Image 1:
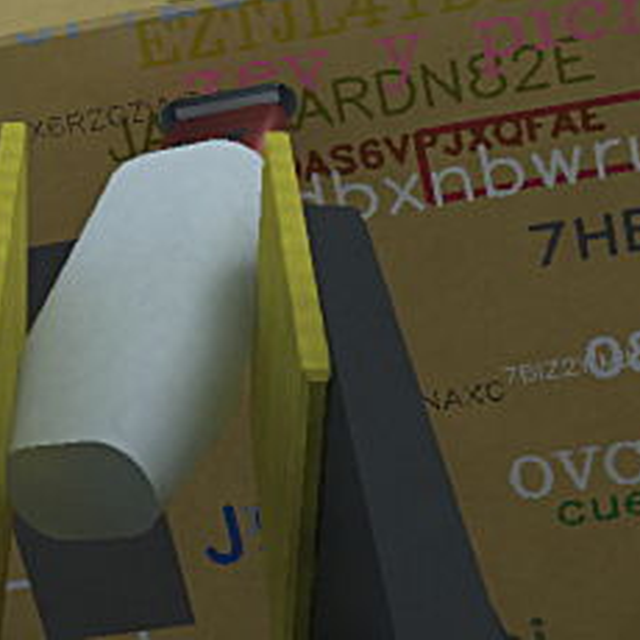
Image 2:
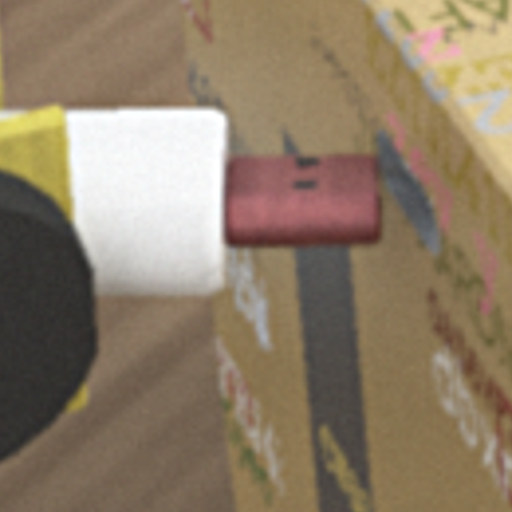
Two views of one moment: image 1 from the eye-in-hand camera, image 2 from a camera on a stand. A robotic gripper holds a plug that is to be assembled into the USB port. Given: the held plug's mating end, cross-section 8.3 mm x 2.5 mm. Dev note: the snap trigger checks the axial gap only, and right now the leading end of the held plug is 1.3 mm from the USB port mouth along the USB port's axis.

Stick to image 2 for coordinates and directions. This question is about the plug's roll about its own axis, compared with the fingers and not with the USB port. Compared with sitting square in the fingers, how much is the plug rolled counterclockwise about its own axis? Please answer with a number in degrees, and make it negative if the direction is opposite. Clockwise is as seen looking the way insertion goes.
27
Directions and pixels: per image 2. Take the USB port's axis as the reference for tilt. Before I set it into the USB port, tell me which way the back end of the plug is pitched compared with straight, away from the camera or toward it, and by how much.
Away from the camera by 13°
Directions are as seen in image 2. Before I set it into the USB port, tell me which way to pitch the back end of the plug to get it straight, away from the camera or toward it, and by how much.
Toward the camera by 13°
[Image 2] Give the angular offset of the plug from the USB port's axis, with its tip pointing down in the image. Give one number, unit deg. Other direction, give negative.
12
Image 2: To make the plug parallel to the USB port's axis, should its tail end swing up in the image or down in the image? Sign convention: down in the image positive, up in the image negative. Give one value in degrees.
12
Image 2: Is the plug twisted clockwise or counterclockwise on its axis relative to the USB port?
counterclockwise
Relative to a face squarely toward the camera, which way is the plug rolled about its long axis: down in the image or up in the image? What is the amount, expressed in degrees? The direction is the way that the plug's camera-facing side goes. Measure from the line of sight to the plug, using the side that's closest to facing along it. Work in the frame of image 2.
down, 16°
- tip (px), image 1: (229, 127)
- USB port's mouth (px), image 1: (228, 112)
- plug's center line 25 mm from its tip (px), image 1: (93, 455)
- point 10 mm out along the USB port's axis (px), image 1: (240, 220)
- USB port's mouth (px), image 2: (407, 191)
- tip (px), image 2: (380, 199)
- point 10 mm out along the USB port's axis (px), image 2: (193, 238)
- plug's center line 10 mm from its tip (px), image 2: (157, 202)
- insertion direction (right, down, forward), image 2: [0.94, -0.20, 0.29]
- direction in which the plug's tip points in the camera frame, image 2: [1.00, -0.01, 0.05]
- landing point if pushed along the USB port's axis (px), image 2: (407, 193)
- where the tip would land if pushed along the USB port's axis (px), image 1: (227, 115)
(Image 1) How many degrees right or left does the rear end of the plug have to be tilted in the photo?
18° right.
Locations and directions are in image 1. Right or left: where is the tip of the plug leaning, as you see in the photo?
right
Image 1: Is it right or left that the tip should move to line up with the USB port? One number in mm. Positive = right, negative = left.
0.1
